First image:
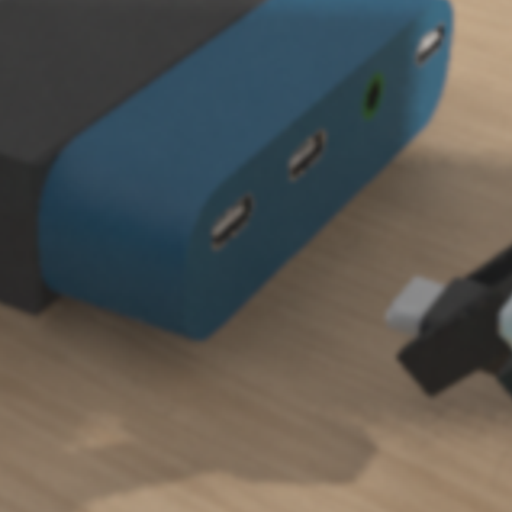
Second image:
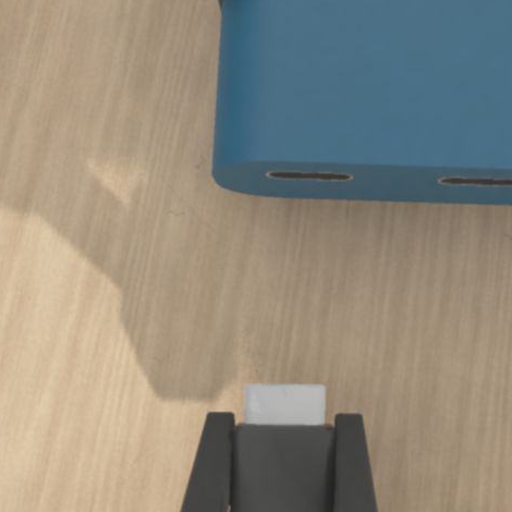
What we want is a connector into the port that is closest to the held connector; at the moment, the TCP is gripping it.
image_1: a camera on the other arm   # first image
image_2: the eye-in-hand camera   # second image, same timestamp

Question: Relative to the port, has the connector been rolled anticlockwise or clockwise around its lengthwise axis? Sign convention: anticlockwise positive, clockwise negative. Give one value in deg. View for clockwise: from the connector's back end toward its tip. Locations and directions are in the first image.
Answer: 0
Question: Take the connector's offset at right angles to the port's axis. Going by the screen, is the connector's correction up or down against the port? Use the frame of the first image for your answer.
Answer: The correction is up on the screen.
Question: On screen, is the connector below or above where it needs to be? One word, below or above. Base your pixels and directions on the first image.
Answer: below
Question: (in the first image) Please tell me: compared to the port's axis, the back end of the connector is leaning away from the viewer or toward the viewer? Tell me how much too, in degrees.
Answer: 1° away
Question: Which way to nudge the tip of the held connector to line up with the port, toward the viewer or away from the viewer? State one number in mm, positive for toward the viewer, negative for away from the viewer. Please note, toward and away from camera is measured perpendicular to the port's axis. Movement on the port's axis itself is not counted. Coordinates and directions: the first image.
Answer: 0
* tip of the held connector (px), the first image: [401, 301]
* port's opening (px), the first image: [232, 221]
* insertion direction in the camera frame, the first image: [-0.87, -0.29, 0.40]
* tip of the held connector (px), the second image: [285, 384]
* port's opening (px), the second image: [309, 175]
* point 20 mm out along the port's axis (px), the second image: [305, 290]
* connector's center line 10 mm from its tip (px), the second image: [283, 446]
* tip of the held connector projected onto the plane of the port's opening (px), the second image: [293, 179]
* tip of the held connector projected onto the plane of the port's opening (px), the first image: [224, 244]
